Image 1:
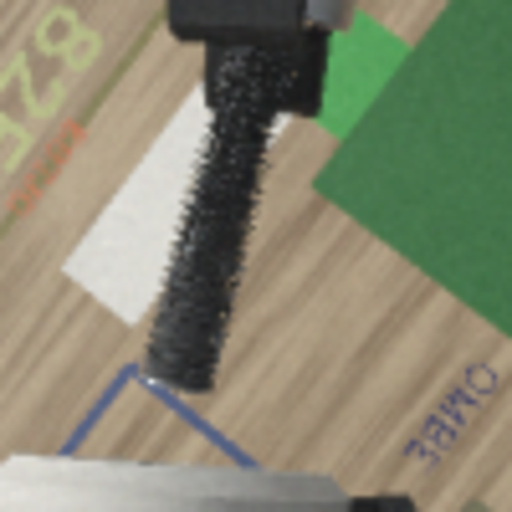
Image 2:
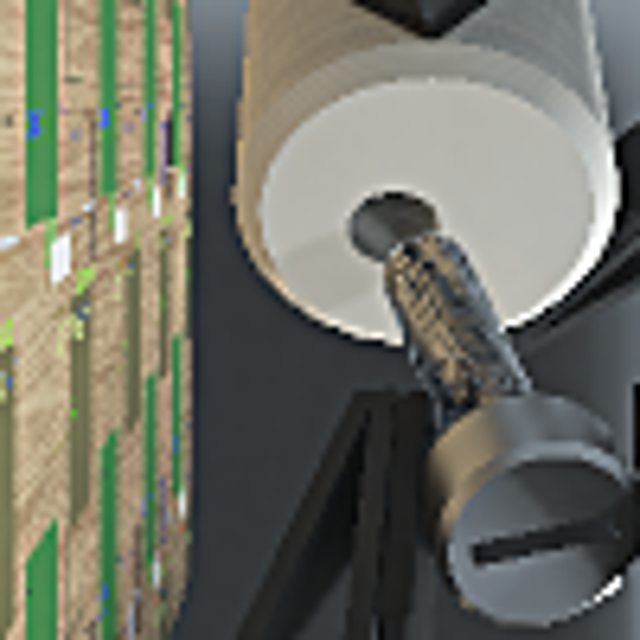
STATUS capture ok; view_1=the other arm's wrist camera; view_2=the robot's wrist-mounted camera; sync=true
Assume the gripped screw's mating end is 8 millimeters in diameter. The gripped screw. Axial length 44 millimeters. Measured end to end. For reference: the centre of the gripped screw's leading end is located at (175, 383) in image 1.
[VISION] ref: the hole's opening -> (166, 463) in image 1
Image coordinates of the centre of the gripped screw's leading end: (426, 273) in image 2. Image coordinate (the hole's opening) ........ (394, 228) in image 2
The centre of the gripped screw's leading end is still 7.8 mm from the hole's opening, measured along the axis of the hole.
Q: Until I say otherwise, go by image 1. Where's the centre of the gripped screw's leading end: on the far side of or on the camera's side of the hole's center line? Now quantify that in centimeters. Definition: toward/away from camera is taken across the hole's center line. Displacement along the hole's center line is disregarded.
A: Camera's side, 0.29 cm
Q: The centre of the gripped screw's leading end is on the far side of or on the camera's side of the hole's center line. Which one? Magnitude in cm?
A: Camera's side, 0.29 cm
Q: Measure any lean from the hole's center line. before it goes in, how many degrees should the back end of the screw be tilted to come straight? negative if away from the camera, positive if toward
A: -13°
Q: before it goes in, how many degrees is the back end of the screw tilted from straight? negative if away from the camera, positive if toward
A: +13°
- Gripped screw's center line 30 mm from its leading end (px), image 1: (254, 79)
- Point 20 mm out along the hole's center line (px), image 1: (180, 260)
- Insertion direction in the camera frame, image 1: [-0.07, 1.00, -0.05]
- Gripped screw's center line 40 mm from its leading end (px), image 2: (531, 511)
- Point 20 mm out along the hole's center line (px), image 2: (397, 375)
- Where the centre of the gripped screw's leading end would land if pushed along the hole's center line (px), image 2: (423, 219)
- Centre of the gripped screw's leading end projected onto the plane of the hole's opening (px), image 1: (169, 464)
